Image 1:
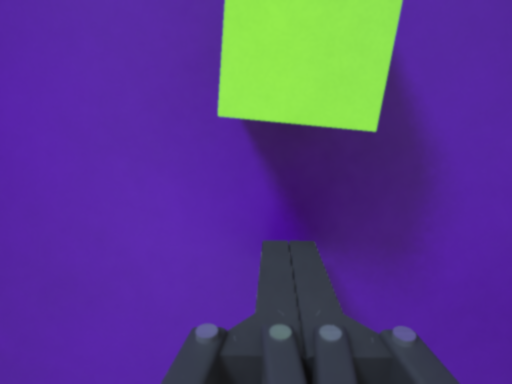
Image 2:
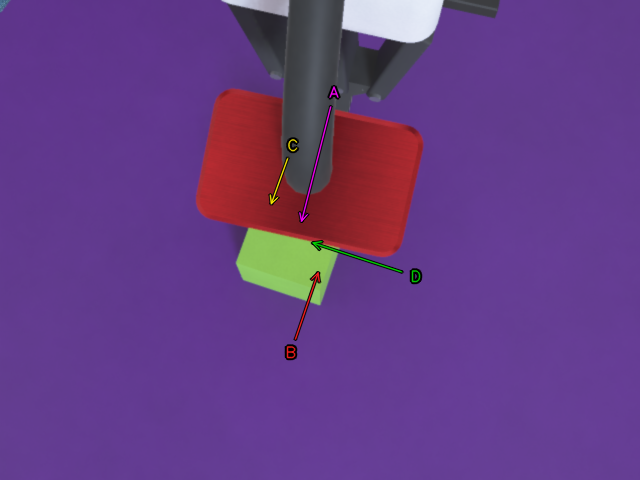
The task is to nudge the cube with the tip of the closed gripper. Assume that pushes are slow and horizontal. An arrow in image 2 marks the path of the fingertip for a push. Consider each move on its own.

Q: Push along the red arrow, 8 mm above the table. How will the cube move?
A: It slides, and turns counterclockwise by about 20° (seen from above).

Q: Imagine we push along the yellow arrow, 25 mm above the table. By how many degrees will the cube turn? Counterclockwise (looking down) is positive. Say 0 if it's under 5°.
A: 14
